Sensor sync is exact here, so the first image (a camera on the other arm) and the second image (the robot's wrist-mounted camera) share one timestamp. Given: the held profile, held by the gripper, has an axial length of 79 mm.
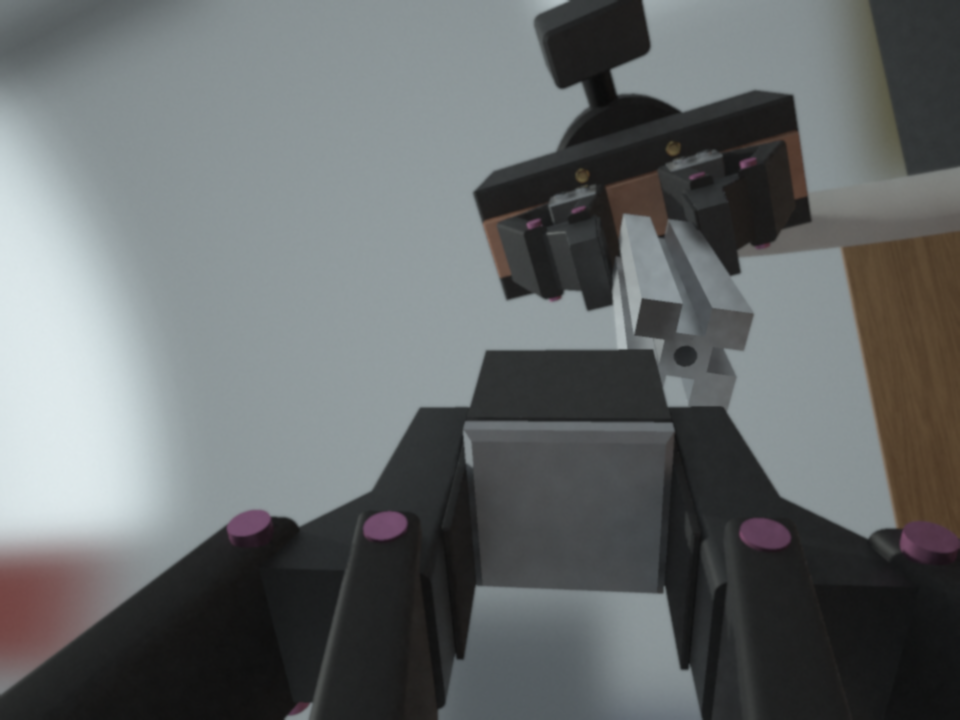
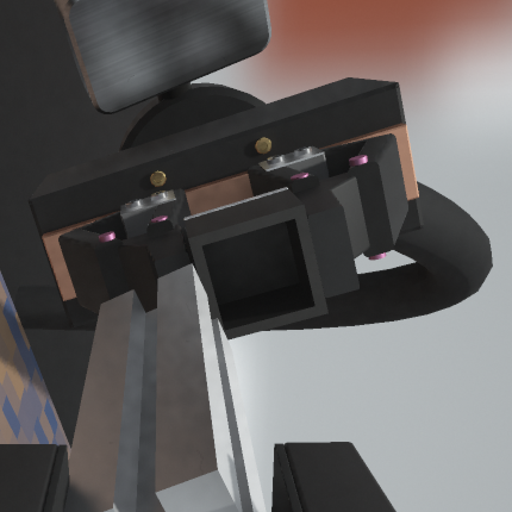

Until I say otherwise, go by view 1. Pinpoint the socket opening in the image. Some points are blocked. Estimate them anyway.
(568, 421)

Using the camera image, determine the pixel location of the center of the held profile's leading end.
(685, 356)

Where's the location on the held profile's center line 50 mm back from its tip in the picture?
(660, 280)

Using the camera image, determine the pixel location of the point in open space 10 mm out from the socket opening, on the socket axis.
(569, 392)

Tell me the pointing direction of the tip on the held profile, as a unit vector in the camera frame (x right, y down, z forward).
[-0.15, 0.39, -0.91]

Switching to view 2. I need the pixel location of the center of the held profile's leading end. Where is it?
(166, 326)

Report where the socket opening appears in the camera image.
(258, 276)

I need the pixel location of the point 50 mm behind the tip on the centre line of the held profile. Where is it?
(168, 447)

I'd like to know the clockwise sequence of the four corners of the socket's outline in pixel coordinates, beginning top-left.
(201, 245), (295, 218), (315, 306), (224, 330)

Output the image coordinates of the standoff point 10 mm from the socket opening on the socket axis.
(264, 288)

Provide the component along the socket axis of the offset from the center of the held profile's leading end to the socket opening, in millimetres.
22 mm

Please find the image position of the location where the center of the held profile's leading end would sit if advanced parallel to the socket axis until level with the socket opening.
(164, 296)

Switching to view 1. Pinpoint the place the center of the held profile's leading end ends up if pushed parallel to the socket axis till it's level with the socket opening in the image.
(705, 414)

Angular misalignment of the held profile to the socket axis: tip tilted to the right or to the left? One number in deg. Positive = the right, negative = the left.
-1

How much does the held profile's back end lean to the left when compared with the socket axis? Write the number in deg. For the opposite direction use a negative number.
-1

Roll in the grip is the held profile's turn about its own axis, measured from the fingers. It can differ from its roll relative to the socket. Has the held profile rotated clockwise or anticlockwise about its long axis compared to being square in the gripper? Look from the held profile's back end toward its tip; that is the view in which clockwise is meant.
Anticlockwise

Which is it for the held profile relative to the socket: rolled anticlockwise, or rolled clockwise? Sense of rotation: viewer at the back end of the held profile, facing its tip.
Anticlockwise

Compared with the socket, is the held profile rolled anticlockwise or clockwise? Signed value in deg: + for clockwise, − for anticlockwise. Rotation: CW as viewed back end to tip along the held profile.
-9

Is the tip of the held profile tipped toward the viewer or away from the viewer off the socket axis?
Toward

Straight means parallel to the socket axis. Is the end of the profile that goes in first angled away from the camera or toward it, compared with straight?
toward

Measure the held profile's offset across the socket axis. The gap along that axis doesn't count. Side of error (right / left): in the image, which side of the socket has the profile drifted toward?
Right

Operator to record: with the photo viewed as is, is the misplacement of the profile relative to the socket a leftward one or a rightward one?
Rightward
